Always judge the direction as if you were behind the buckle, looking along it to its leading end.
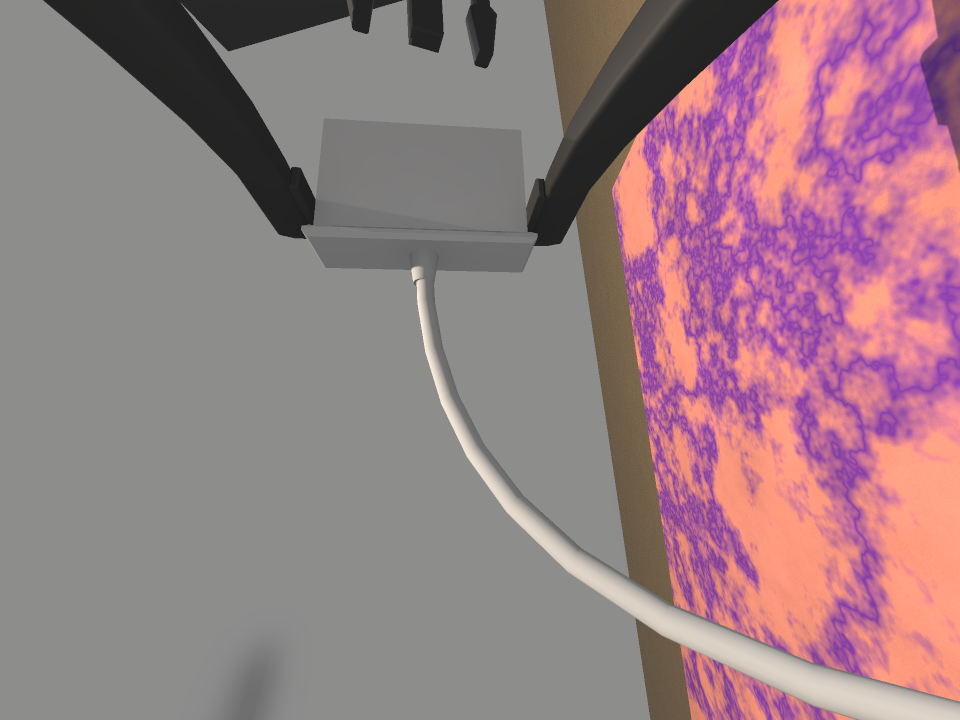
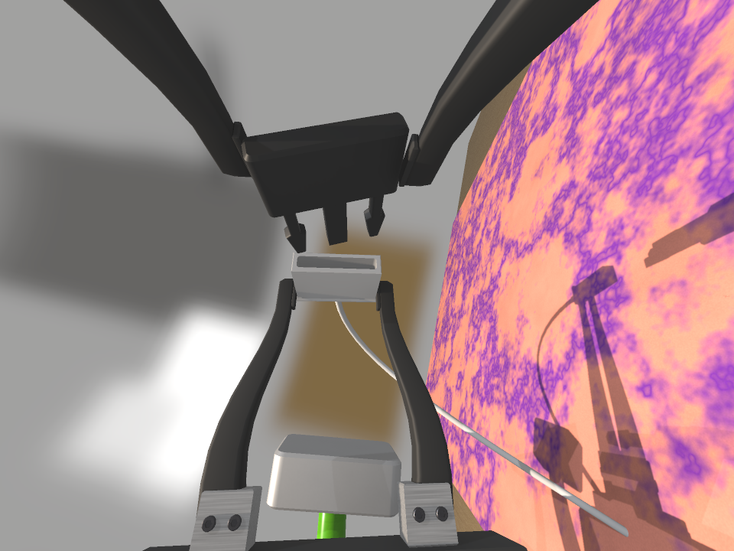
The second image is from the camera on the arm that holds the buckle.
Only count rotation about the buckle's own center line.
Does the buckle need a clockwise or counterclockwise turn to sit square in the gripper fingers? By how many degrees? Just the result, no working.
Clockwise, 15°
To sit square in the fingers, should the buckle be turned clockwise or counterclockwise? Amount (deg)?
Clockwise, 15°
